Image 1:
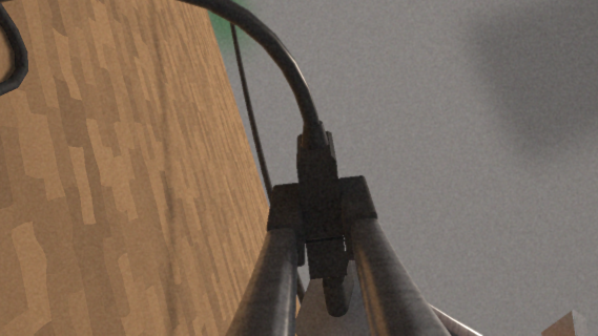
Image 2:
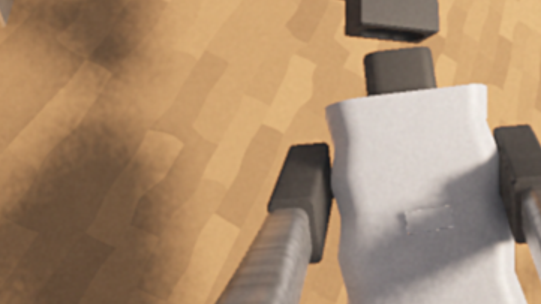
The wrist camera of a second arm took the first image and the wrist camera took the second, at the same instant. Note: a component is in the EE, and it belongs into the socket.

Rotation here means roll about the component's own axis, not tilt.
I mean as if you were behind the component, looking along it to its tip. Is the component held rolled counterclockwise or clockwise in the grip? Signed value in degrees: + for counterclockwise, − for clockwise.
-8.6
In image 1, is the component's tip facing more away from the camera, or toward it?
Toward
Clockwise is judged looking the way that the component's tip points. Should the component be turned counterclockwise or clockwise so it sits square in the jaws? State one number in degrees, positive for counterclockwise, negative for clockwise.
8.6
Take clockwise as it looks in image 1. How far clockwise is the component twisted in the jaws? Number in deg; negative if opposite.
-8.6
